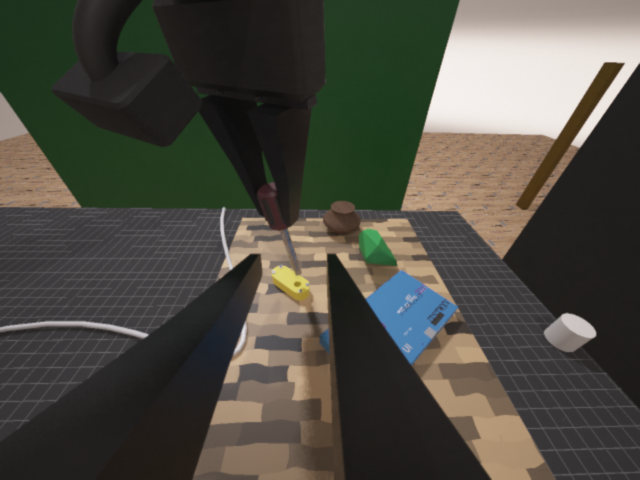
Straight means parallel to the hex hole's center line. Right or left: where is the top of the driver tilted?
left
